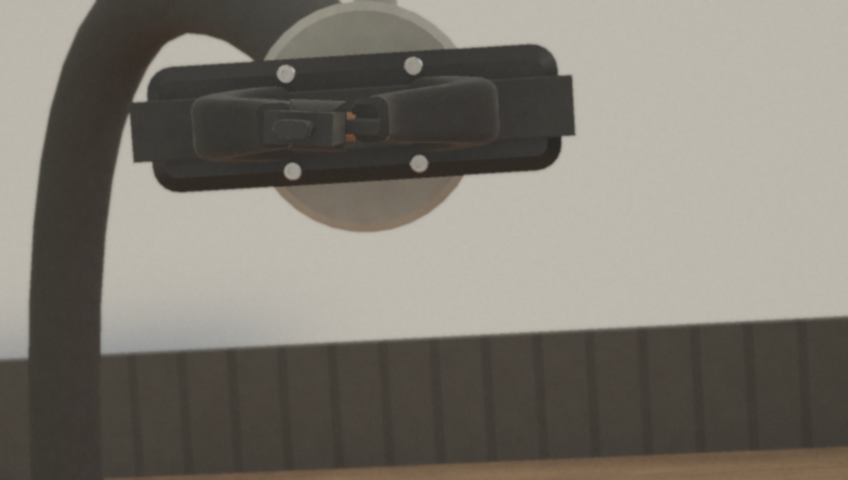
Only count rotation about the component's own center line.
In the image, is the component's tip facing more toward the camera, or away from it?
toward

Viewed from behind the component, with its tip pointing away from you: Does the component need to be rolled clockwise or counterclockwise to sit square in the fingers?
clockwise
